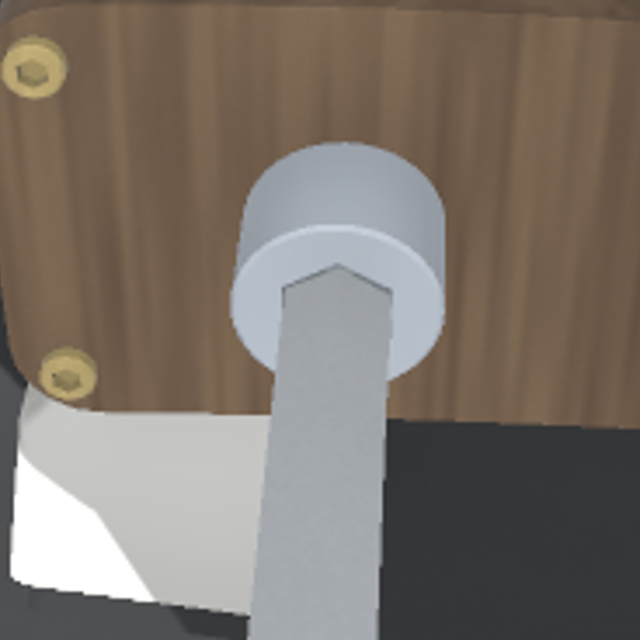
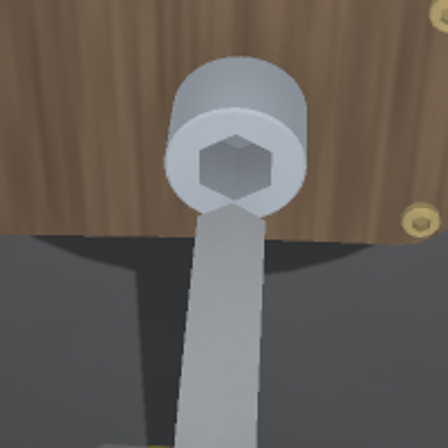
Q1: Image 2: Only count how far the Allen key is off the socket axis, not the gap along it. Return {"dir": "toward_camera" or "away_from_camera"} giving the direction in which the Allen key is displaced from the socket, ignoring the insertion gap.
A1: {"dir": "away_from_camera"}
